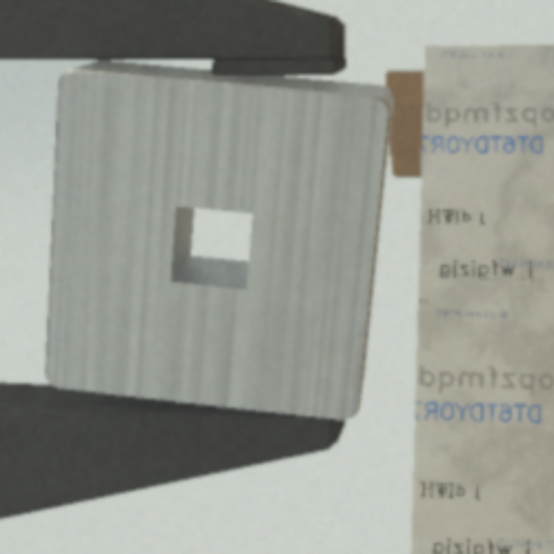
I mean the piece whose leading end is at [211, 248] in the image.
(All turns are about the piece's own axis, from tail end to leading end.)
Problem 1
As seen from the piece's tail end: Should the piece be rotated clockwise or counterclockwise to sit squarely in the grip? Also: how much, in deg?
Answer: 5.4° clockwise
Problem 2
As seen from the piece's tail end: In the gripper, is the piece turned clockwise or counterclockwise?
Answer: counterclockwise
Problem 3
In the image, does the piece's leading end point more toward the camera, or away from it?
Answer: toward
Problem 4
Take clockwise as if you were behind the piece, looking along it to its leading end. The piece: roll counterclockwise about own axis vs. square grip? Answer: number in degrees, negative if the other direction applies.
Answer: 5.4
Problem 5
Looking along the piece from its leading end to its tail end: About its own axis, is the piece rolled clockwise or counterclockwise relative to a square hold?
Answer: clockwise
